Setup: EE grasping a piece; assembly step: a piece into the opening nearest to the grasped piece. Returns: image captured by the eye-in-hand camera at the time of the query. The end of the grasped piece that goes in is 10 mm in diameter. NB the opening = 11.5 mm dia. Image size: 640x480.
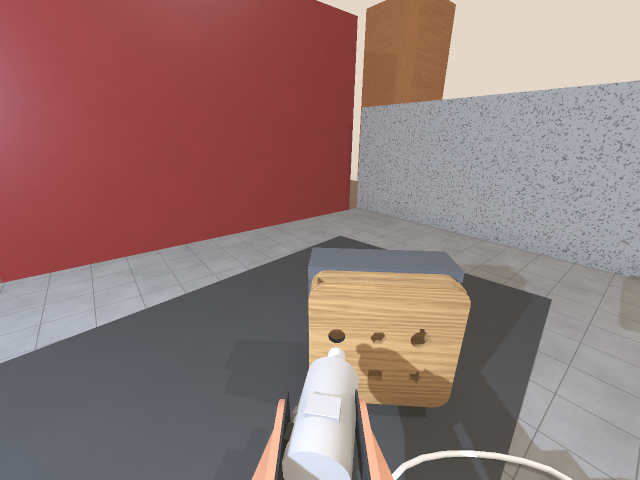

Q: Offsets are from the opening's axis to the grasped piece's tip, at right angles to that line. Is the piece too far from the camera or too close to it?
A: Too close to the camera, by 5 mm.

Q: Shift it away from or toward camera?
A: Away

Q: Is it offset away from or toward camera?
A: Toward

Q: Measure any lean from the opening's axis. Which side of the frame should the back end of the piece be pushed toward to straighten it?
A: Right

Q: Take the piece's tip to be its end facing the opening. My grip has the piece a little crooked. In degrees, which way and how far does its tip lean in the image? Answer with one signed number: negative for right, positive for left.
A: -7°

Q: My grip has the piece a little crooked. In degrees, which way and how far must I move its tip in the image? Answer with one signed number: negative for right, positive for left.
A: 7°
